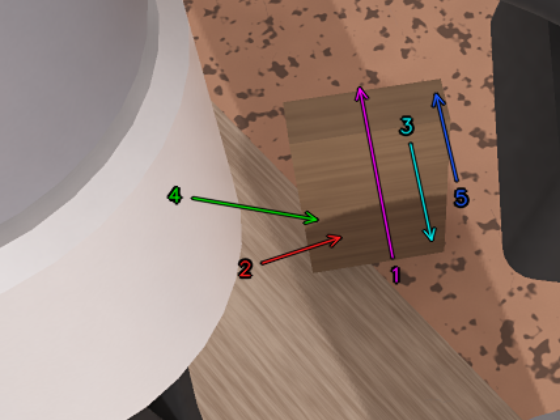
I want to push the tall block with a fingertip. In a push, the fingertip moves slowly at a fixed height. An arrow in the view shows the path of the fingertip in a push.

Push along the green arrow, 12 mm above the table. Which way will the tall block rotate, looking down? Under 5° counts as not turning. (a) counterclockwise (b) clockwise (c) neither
c

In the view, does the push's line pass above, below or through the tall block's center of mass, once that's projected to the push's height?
Through it

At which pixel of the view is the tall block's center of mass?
(371, 184)

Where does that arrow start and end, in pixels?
From (192, 198) to (316, 219)
